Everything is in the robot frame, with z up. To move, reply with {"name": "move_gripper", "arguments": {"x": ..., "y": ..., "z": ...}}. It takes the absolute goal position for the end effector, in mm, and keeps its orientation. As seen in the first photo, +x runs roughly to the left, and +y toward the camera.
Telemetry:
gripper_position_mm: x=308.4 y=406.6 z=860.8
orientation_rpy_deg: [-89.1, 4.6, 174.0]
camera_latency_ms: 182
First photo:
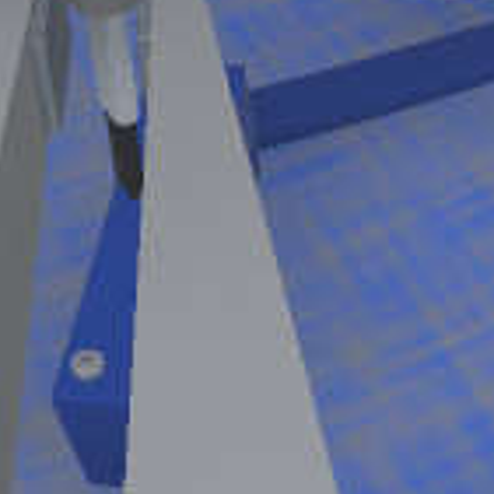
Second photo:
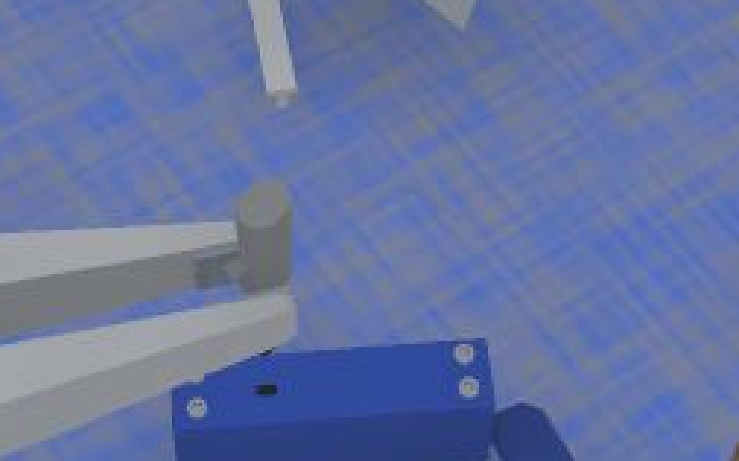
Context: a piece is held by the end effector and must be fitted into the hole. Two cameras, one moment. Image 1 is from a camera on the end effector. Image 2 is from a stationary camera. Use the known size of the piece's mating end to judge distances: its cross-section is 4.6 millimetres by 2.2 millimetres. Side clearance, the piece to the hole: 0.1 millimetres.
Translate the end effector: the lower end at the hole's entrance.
{"name": "move_gripper", "arguments": {"x": 309.9, "y": 407.0, "z": 840.2}}
